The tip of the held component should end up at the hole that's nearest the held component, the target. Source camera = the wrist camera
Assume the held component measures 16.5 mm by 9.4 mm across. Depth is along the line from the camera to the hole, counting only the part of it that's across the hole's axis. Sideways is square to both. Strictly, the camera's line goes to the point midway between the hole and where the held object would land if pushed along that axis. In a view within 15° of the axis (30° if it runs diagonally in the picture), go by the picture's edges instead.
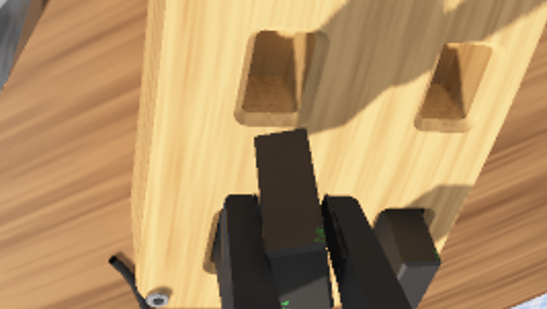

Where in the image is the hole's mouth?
[280, 79]
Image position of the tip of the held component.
[286, 163]
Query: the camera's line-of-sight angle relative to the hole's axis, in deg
39
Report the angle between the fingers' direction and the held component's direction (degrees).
7
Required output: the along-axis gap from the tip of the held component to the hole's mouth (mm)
9.1
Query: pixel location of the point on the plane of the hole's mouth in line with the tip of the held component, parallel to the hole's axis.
[276, 131]
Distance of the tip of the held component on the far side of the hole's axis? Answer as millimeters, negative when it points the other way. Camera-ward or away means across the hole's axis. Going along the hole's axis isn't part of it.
11.5
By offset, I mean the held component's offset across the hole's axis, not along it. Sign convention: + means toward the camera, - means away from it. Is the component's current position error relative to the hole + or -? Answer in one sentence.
The error is -.
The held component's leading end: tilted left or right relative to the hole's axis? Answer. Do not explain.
right
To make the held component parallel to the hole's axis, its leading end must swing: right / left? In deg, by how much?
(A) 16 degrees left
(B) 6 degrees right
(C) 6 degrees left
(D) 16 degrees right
C
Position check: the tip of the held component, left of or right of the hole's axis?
left
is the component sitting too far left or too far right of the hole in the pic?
too far left
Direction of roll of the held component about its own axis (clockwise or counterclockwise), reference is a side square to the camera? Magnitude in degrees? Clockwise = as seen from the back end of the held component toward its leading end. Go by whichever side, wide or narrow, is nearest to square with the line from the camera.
2 degrees counterclockwise
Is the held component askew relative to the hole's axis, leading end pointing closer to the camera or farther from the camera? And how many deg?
3 degrees farther
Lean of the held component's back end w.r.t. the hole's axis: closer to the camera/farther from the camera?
closer
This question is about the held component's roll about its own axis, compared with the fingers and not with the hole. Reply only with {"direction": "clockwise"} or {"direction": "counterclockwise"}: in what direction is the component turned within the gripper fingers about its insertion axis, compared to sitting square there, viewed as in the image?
{"direction": "counterclockwise"}
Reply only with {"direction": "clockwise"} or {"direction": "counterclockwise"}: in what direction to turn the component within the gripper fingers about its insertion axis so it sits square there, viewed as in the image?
{"direction": "clockwise"}
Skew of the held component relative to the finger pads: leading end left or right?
right
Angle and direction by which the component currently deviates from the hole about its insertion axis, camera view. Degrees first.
20° counterclockwise
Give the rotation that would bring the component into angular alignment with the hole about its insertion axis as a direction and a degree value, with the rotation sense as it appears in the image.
clockwise 20 deg
